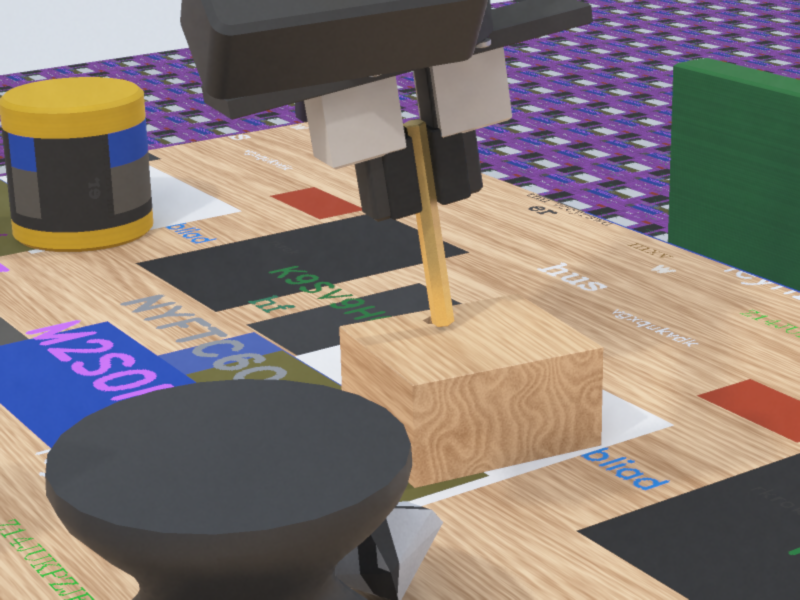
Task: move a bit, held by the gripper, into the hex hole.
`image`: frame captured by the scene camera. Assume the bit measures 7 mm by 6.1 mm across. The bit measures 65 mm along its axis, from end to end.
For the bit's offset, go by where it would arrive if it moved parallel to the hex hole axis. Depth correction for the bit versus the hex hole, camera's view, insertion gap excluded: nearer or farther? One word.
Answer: farther
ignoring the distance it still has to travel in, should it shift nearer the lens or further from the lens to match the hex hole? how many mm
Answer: further from the lens, 7 mm
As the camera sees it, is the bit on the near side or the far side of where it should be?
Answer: the near side
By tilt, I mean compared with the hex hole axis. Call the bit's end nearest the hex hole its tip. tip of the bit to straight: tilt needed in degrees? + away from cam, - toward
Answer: -3°
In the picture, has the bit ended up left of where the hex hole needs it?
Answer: No
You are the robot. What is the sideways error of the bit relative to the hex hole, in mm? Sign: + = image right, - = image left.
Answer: +3 mm
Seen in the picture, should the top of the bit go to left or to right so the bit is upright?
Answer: right
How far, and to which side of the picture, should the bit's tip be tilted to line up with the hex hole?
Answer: 7° to the left
